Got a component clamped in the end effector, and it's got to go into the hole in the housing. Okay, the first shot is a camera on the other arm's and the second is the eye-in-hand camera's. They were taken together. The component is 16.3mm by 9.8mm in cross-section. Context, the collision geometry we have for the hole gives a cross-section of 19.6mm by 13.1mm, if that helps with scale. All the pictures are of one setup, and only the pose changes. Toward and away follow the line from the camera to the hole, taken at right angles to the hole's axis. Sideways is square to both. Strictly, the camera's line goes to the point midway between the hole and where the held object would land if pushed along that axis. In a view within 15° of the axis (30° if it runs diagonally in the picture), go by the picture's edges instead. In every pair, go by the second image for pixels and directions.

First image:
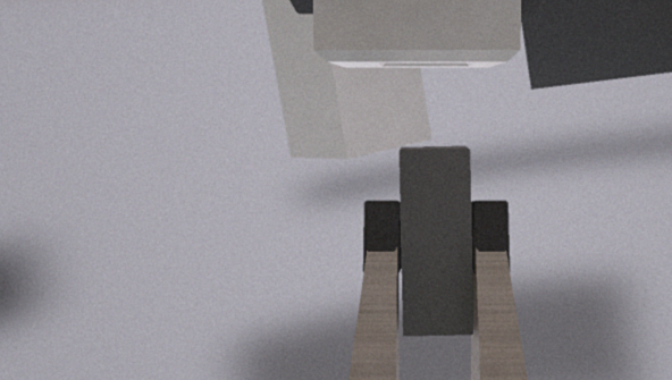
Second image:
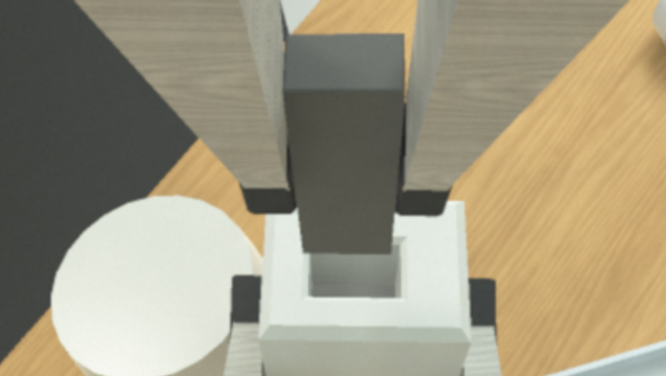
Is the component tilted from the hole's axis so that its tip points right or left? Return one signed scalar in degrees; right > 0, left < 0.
1
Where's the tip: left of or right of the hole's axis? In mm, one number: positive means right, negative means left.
-1.7
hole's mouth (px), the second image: (354, 267)
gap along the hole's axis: 19.7 mm

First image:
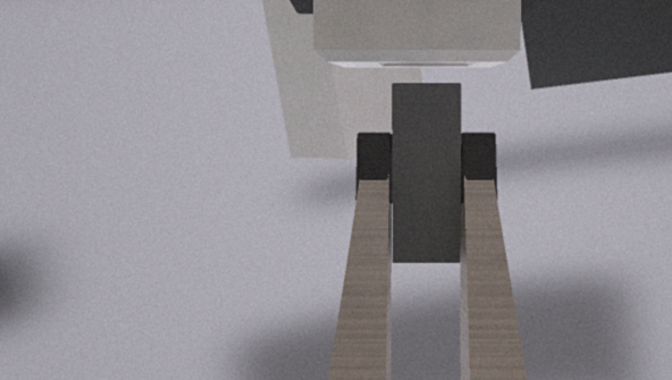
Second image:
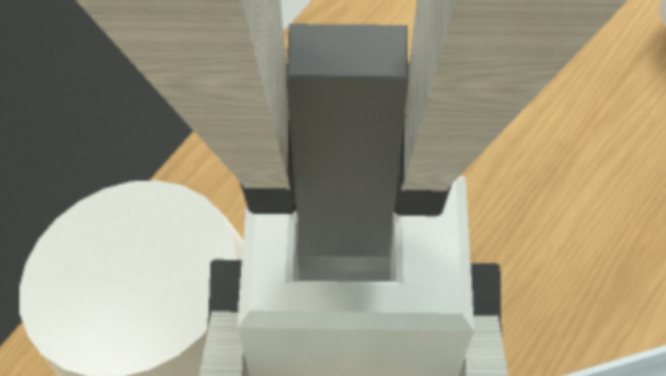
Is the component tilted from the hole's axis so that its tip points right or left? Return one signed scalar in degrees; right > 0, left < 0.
0
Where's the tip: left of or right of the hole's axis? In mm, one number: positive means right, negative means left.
0.0
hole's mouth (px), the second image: (344, 248)
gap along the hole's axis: 4.4 mm

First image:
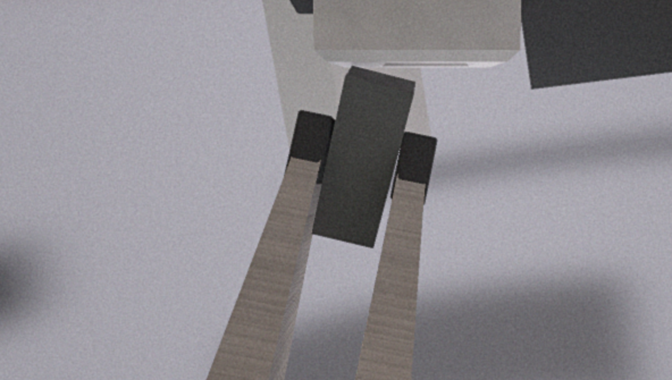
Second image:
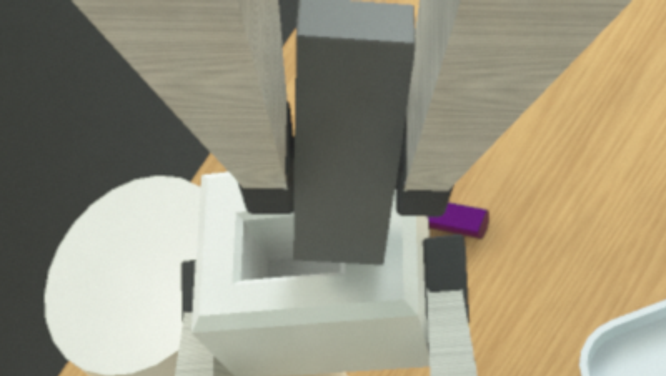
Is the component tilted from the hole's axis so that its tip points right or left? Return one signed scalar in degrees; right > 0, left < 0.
-20
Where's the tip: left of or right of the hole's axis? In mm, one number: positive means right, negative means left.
8.3
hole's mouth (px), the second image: (288, 242)
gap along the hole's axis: 3.3 mm
